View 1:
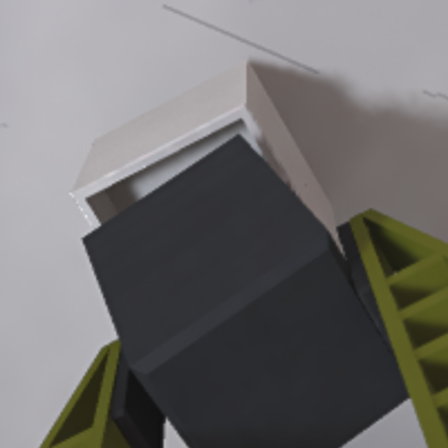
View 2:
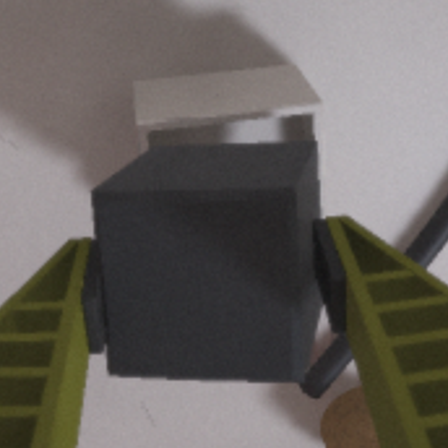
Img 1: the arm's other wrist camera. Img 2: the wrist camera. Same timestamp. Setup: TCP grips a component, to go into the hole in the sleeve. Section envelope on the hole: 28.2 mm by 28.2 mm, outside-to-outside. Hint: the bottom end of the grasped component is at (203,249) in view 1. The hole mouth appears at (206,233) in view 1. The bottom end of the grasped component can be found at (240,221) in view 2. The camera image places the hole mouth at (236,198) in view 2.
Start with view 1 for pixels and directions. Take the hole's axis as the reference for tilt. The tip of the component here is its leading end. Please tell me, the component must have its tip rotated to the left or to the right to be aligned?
To the right.

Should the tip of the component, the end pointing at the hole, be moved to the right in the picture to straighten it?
Yes

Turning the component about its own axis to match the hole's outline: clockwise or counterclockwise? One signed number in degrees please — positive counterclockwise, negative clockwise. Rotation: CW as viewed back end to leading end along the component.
0
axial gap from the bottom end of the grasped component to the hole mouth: 7.3 mm
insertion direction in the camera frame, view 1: [0.07, -0.23, 0.97]
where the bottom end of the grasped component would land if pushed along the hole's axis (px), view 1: (205,227)
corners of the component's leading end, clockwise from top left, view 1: (91,235), (233,140), (306,261), (174,353)
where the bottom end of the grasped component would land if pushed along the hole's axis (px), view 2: (235,203)
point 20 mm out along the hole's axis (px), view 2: (252,251)
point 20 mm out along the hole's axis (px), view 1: (199,299)
